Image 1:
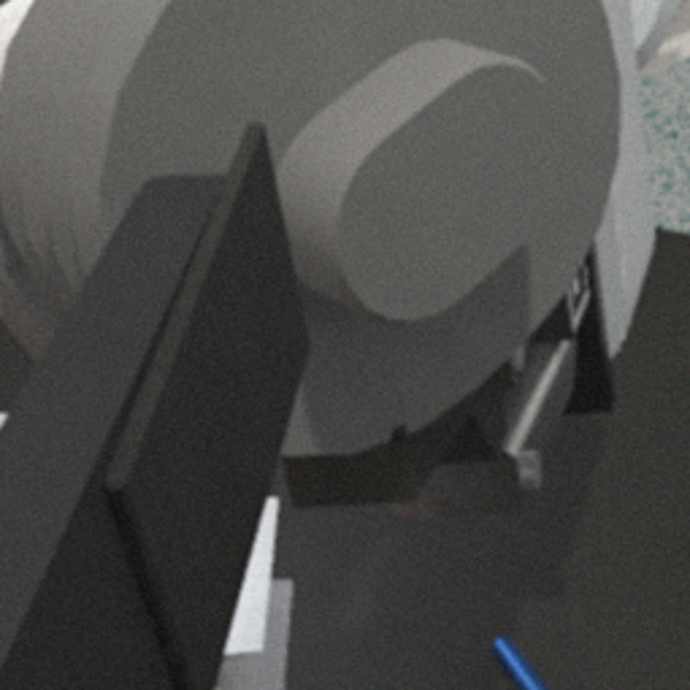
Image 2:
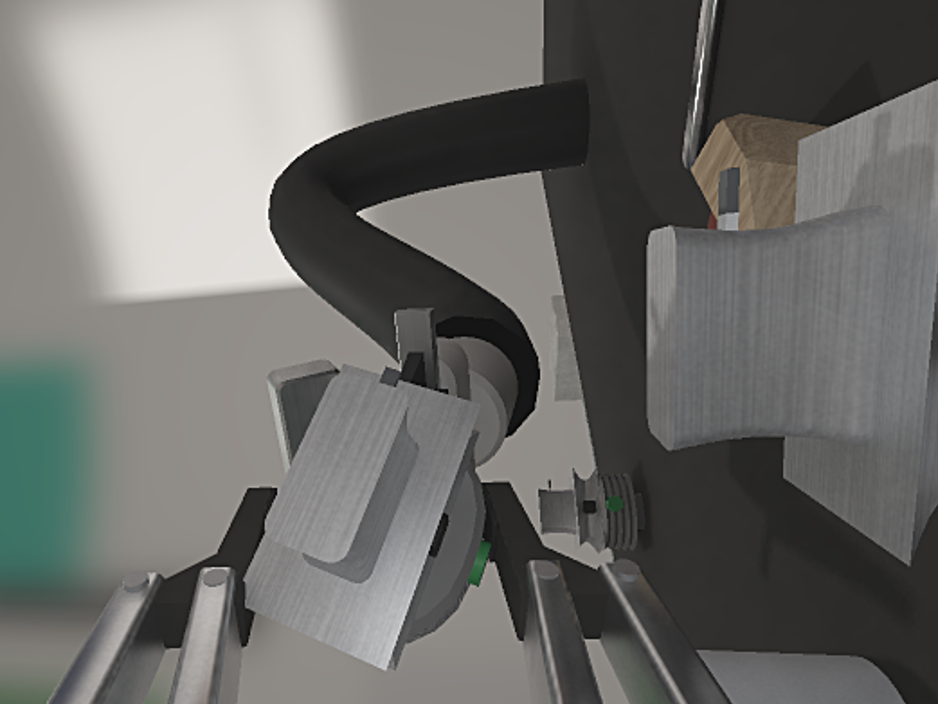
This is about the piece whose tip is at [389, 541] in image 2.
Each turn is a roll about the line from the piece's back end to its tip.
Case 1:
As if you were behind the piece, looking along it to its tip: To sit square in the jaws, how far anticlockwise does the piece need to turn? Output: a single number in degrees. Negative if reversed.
23

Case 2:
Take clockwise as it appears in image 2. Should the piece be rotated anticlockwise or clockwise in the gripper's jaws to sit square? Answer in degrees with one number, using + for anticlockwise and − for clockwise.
23

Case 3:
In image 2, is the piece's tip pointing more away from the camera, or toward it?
Away
